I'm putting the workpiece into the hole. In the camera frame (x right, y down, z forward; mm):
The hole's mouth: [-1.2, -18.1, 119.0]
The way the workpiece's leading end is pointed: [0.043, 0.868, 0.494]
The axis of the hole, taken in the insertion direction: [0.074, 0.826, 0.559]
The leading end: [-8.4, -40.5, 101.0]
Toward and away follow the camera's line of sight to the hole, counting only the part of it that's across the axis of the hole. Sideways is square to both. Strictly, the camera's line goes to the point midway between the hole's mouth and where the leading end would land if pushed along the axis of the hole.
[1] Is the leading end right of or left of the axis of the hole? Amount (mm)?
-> Left, 5.2 mm
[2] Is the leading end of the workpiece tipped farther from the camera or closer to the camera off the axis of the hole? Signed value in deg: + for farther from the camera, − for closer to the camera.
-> -4
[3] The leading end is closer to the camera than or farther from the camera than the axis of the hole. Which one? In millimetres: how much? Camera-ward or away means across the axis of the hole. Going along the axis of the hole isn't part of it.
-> Closer, 2.0 mm
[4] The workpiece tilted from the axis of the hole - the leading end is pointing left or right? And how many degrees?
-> Left, 2°
